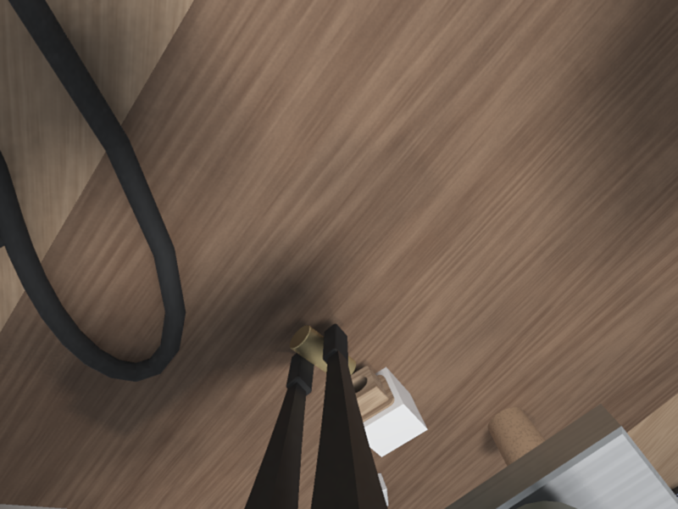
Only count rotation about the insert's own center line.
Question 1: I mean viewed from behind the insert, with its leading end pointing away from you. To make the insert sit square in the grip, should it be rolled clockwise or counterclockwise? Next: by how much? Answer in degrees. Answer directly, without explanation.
16.9° clockwise

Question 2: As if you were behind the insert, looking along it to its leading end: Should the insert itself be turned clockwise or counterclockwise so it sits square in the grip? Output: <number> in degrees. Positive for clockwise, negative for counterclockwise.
16.9

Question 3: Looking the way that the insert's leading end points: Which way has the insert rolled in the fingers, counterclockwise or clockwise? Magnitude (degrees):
16.9° counterclockwise
